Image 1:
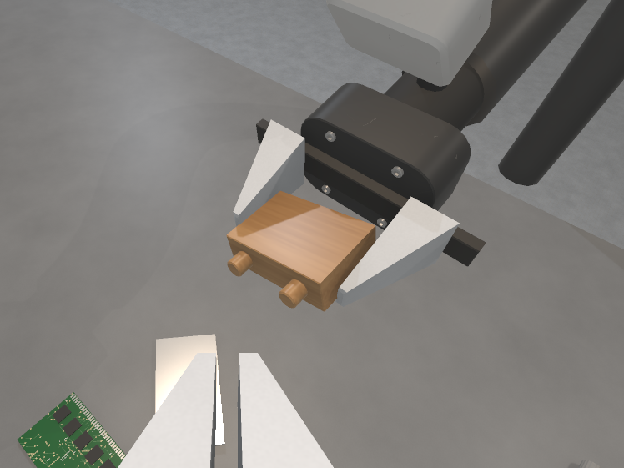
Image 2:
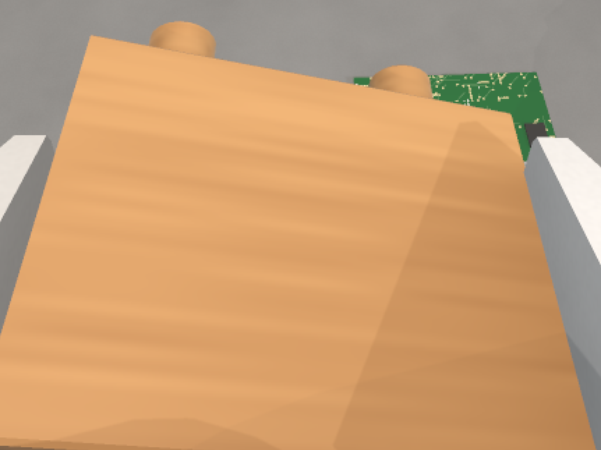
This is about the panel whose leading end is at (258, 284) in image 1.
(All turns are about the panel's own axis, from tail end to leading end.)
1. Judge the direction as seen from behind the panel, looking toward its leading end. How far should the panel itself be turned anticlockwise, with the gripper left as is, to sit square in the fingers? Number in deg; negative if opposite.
+16.2
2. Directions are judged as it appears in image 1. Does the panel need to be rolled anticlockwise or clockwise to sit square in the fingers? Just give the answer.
clockwise
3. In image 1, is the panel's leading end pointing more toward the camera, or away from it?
toward
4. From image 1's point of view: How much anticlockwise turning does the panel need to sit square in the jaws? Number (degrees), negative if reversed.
-16.2
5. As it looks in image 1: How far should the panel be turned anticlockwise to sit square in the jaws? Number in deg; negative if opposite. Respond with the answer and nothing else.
-16.2
